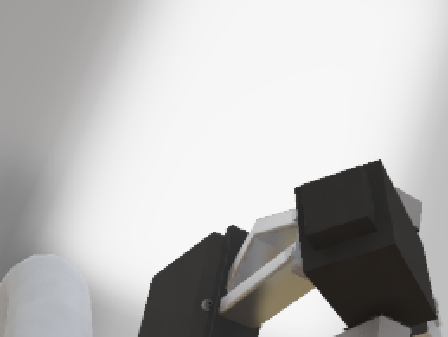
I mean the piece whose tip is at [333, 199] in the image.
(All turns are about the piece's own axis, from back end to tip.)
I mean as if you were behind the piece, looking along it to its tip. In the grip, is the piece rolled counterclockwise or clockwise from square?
Clockwise
